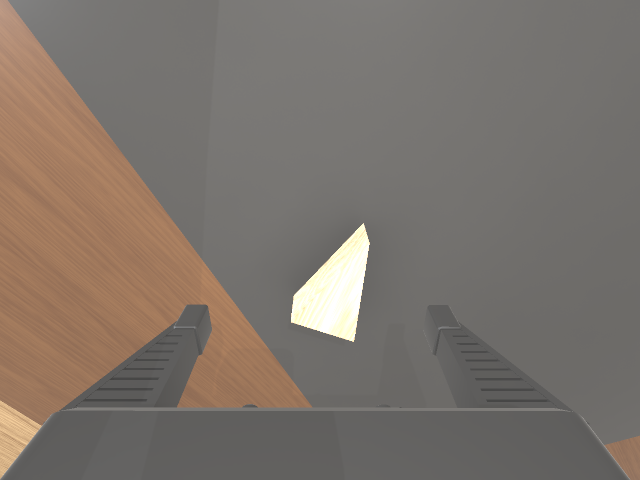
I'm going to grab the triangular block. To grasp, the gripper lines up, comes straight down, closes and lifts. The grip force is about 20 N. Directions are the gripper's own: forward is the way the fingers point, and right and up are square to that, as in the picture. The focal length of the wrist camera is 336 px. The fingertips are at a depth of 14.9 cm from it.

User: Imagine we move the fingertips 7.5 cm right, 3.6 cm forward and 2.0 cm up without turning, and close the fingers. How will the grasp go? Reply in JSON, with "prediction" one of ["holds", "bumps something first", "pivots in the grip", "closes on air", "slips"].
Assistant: {"prediction": "bumps something first"}

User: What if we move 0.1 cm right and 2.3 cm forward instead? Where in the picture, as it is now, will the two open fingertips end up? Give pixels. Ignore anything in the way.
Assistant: [224, 288] and [413, 288]

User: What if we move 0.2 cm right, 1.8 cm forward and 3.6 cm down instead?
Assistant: [232, 349] and [409, 349]

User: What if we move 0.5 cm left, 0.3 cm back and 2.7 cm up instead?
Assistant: [187, 269] and [423, 269]

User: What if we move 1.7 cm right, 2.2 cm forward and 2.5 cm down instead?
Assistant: [260, 328] and [438, 329]
